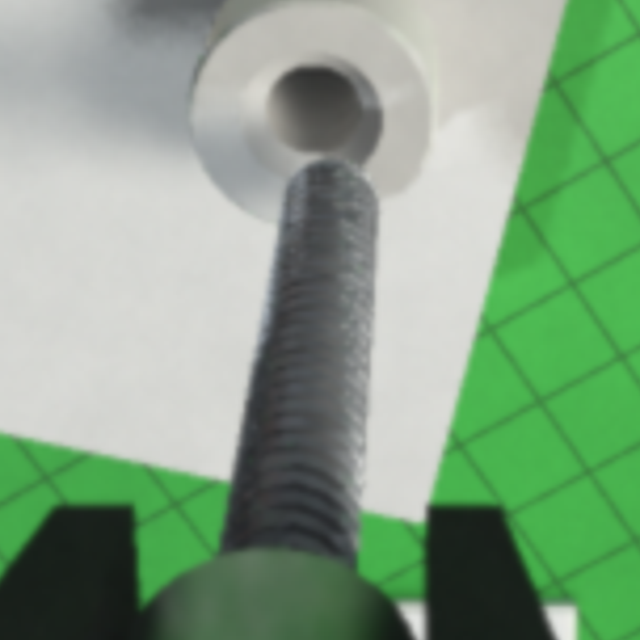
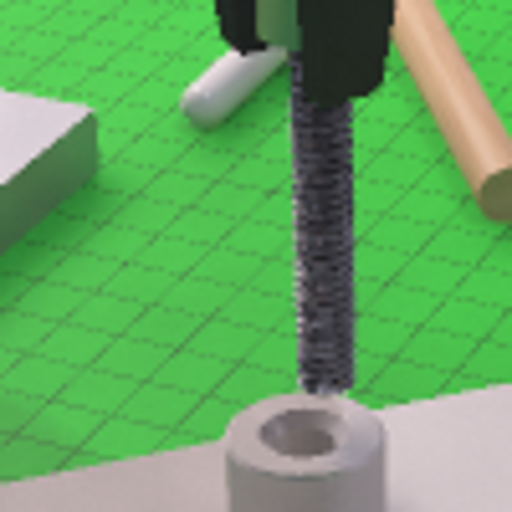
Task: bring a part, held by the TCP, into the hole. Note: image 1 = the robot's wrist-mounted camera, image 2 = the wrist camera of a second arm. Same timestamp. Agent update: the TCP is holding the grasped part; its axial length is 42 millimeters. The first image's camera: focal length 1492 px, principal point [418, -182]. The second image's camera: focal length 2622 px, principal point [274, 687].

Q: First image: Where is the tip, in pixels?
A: [331, 199]

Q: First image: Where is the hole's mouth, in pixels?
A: [311, 119]

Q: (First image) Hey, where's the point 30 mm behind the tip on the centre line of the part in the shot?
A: [288, 552]

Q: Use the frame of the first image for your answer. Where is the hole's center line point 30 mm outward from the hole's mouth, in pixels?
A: [253, 409]

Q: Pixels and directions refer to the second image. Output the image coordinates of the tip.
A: [326, 382]

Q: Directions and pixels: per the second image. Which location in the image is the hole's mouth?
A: [304, 432]

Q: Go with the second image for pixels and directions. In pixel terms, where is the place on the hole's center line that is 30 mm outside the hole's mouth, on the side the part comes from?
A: [294, 152]

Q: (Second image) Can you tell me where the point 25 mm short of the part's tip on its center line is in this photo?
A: [322, 146]

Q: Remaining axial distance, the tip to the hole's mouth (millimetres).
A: 3.7 mm

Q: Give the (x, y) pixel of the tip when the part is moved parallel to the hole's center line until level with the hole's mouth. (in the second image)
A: [327, 415]

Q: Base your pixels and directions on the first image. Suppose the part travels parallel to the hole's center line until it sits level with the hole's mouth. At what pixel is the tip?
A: [336, 171]

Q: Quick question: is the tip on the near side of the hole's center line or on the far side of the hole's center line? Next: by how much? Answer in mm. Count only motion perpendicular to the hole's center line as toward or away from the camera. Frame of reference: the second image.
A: far side, 3.1 mm

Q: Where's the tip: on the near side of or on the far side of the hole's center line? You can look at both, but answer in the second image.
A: far side

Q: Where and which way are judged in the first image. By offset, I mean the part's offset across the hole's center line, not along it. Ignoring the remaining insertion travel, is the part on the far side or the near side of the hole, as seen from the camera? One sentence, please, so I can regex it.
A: It is on the far side.

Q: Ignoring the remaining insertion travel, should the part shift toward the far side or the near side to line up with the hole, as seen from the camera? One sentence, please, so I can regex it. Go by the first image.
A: It should shift toward the near side.
